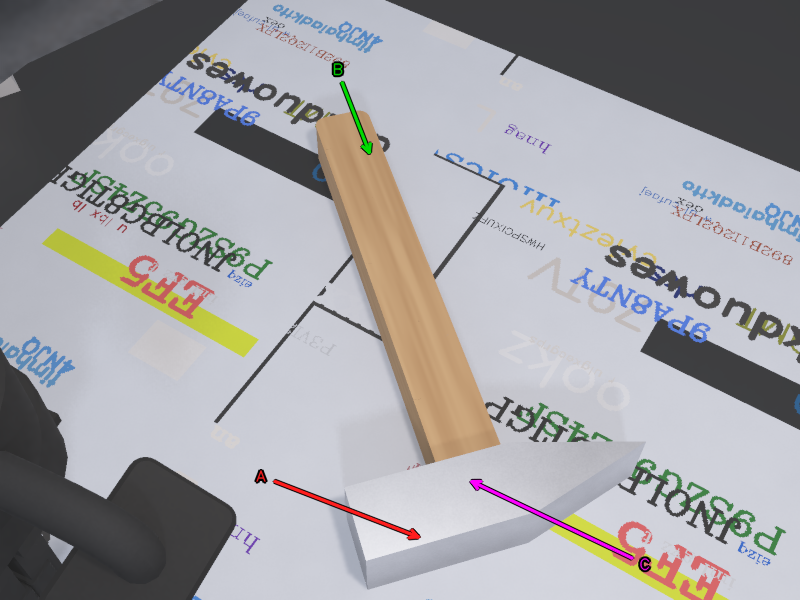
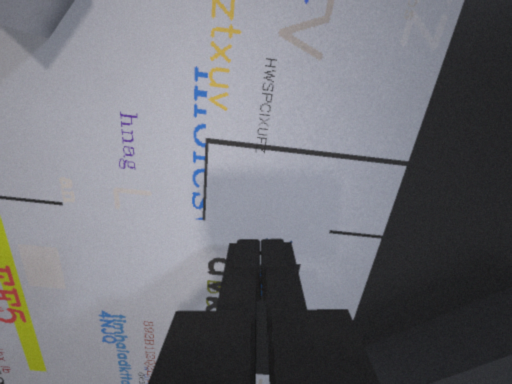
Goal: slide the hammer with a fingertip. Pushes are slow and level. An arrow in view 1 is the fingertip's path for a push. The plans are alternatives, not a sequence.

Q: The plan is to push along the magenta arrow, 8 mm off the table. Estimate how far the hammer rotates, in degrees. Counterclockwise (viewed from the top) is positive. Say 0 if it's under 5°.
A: 33

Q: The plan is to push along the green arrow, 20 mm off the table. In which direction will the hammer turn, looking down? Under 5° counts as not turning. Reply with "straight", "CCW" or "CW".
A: straight
